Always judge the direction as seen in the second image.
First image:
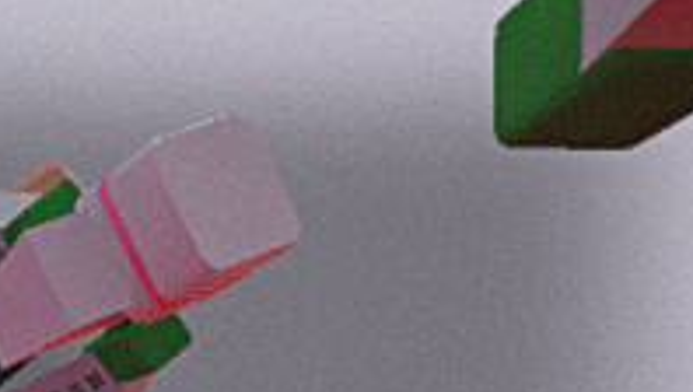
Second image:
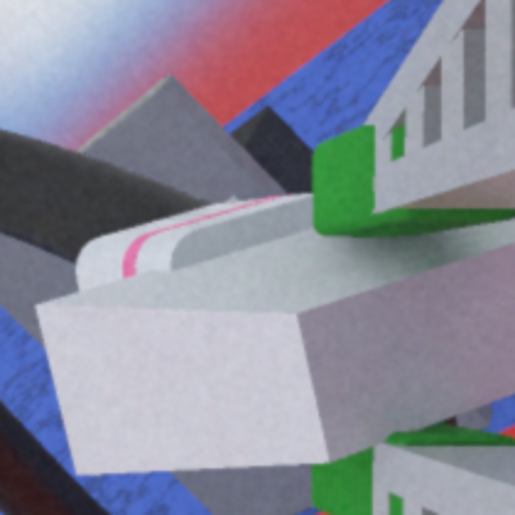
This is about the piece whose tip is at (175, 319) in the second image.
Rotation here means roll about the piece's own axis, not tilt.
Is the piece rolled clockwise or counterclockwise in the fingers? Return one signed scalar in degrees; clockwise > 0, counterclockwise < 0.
-16
